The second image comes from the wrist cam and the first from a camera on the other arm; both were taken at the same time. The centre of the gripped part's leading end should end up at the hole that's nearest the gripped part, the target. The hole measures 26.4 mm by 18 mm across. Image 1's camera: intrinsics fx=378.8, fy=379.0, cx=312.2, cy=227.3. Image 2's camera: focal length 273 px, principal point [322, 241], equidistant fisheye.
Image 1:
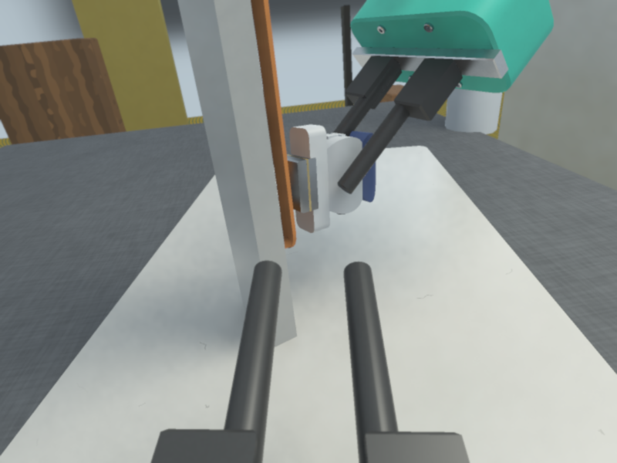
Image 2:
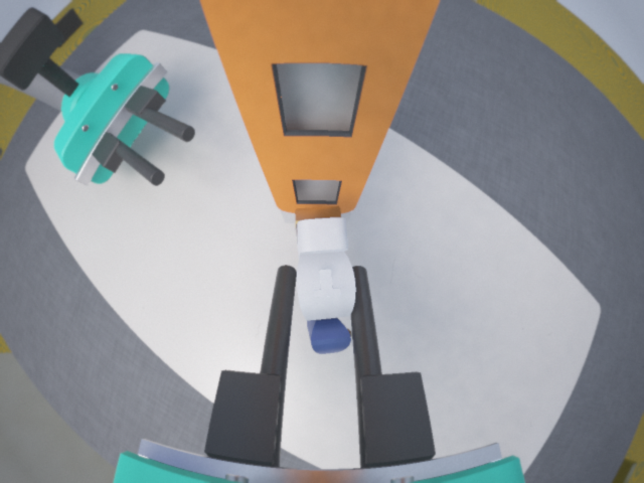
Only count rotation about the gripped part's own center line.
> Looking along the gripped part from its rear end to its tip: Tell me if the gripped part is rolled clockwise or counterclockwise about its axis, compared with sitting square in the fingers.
Clockwise

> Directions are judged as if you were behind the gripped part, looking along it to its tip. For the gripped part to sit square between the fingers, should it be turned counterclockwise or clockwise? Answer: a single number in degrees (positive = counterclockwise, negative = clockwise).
5
